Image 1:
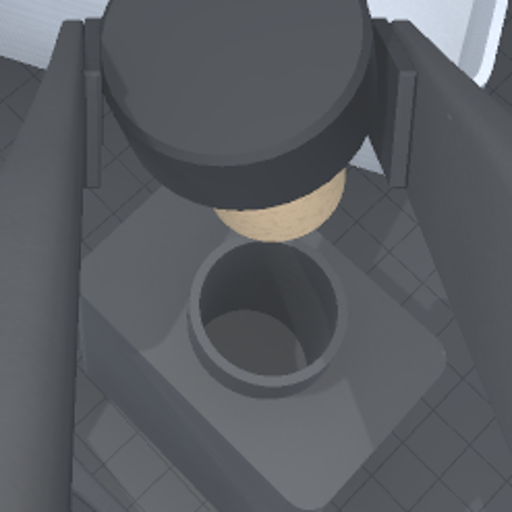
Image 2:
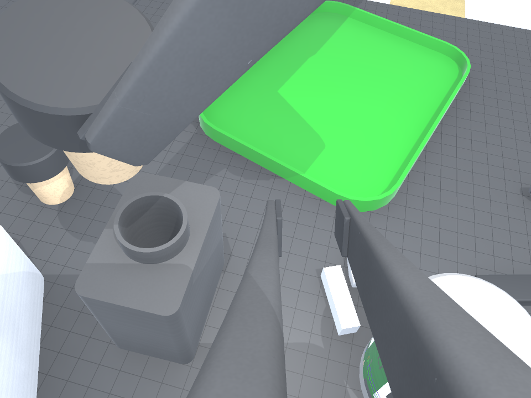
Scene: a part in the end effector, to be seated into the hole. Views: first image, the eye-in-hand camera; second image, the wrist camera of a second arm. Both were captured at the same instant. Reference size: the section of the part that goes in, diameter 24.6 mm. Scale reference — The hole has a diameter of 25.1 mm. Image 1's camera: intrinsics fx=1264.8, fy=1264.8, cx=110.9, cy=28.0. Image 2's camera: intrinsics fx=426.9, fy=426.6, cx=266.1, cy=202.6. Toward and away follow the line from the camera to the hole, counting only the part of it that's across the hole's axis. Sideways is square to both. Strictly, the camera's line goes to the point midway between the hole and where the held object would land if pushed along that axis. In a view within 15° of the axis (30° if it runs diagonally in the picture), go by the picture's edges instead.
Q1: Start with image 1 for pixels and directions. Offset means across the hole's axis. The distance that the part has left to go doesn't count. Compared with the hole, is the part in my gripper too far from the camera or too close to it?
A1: It's too far from the camera.
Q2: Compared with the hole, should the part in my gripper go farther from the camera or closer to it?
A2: It should go closer to the camera.
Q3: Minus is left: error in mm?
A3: -5 mm
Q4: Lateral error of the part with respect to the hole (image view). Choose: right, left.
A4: Left
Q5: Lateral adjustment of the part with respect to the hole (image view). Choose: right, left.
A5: Right
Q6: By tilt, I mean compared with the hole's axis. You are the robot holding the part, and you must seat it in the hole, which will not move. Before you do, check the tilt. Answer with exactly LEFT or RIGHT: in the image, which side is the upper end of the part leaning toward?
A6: LEFT
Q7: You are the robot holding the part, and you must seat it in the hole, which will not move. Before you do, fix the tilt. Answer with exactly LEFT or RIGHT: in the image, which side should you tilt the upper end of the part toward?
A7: RIGHT
